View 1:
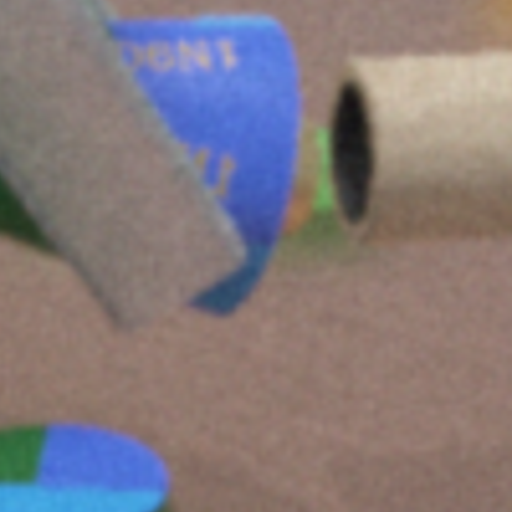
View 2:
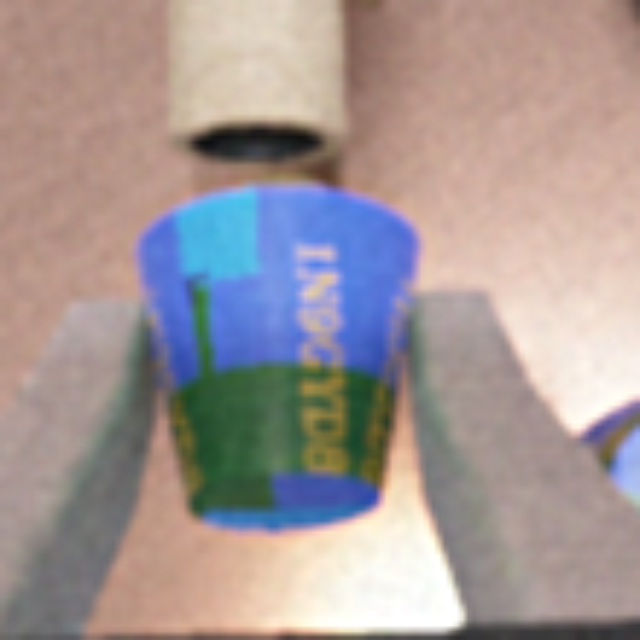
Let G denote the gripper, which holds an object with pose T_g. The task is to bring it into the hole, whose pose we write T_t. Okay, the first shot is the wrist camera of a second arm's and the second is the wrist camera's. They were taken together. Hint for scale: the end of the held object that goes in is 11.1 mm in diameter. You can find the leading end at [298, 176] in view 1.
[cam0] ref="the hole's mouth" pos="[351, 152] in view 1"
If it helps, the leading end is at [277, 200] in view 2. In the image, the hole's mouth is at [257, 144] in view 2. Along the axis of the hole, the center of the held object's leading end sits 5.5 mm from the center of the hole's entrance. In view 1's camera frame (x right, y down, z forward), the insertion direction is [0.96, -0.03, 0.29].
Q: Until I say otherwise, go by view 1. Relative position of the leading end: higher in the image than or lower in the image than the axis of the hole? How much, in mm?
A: 2.0 mm lower
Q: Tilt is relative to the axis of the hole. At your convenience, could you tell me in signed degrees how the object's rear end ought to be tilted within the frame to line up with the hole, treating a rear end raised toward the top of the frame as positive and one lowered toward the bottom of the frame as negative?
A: -11.2°
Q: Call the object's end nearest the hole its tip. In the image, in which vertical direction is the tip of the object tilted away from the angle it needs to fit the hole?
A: Down
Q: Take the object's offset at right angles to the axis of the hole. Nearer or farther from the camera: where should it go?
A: farther
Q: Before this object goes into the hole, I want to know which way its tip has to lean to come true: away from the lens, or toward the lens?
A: Toward the lens
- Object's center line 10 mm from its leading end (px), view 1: [198, 160]
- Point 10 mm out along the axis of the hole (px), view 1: [247, 157]
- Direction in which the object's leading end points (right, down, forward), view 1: [0.91, 0.17, 0.38]
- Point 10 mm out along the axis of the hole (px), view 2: [258, 242]
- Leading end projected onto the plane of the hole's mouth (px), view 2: [276, 147]
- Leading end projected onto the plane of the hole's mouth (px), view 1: [355, 174]
